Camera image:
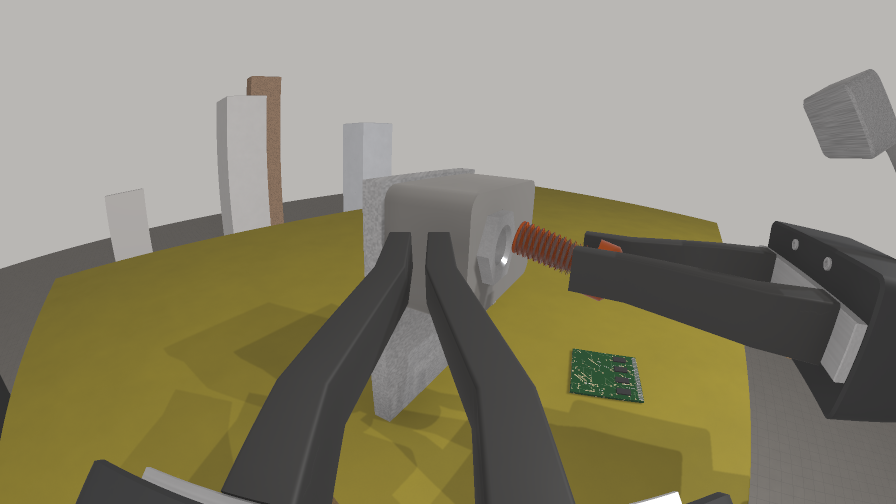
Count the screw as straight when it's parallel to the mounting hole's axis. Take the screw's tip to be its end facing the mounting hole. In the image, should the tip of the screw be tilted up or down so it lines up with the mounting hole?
down

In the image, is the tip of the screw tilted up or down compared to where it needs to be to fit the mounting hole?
up

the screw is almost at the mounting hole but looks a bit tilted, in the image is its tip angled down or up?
its tip is angled up.

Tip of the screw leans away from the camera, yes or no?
No

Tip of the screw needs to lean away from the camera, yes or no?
Yes

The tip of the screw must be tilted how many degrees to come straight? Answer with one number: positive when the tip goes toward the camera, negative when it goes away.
-3.7°

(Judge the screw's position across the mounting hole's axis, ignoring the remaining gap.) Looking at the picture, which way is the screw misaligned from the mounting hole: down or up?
Up
